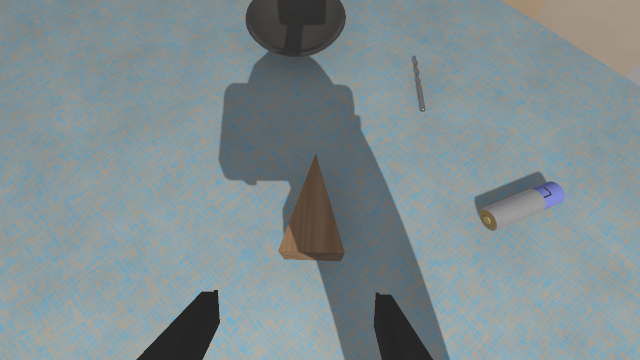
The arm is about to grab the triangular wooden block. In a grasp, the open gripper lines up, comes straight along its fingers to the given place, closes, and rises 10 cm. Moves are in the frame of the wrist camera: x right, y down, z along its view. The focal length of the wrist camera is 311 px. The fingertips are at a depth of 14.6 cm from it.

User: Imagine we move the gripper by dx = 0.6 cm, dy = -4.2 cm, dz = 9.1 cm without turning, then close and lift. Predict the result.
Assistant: It's held firmly, and lifts cleanly.

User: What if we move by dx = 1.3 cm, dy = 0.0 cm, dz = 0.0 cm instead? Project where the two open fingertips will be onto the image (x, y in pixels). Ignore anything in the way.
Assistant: (246, 306) and (402, 309)

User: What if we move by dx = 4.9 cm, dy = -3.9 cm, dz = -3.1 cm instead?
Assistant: (325, 234) and (521, 238)
